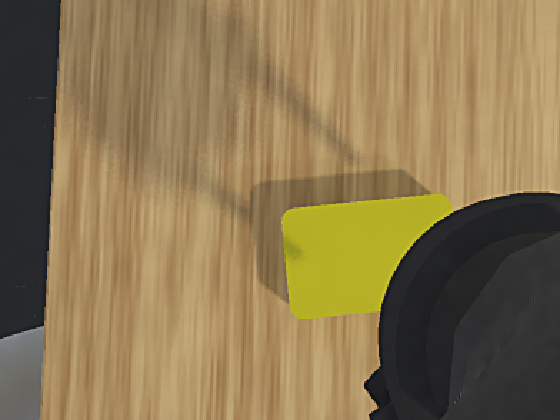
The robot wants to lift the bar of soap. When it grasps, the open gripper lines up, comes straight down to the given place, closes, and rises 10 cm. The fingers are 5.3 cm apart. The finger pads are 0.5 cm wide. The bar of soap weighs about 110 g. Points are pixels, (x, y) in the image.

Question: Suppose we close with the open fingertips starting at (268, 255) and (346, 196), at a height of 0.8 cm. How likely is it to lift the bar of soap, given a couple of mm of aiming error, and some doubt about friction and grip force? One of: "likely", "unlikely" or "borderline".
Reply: unlikely
